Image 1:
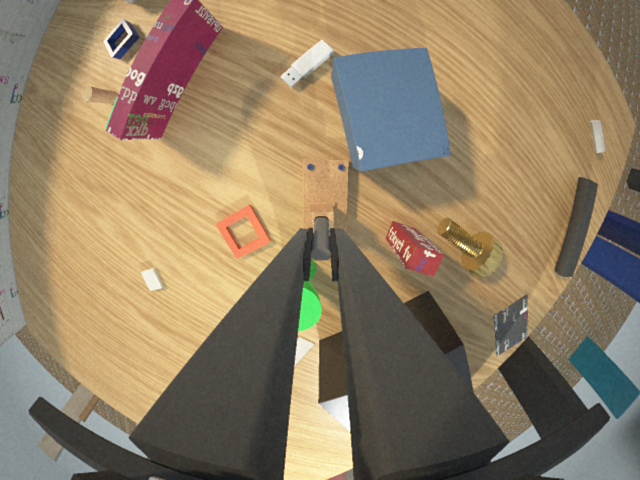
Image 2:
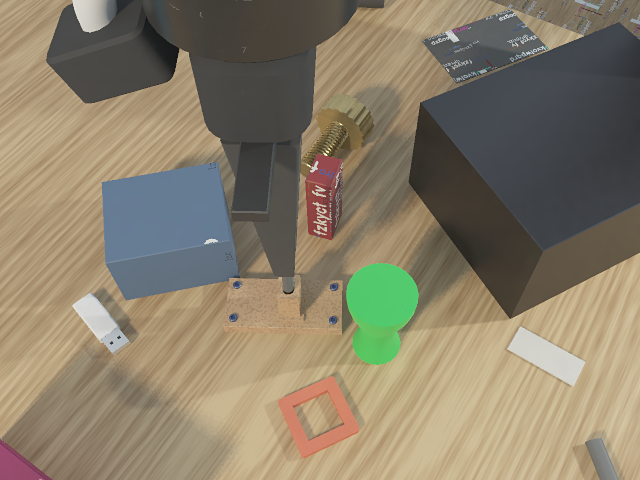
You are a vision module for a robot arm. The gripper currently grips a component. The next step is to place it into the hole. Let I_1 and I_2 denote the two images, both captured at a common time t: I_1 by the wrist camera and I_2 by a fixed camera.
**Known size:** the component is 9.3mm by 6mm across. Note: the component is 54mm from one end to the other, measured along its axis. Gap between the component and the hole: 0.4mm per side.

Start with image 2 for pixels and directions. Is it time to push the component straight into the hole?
Yes. It's lined up and straight, so push it straight in.
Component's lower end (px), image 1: (321, 221)
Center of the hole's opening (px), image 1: (321, 221)
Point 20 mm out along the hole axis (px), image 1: (321, 230)
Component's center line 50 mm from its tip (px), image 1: (321, 251)
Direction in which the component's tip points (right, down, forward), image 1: [0.00, -0.34, 0.94]
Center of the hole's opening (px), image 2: (288, 286)
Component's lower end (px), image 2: (288, 285)
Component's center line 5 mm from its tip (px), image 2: (288, 281)
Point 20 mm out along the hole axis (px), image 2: (286, 269)
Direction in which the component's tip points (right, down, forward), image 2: [0.01, 0.54, 0.84]
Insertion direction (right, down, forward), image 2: [0.02, 0.54, 0.84]
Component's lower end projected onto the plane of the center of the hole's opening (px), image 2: (288, 286)
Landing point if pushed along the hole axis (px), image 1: (321, 221)
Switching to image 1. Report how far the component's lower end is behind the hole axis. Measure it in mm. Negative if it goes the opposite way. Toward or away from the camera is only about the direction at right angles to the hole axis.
0.1
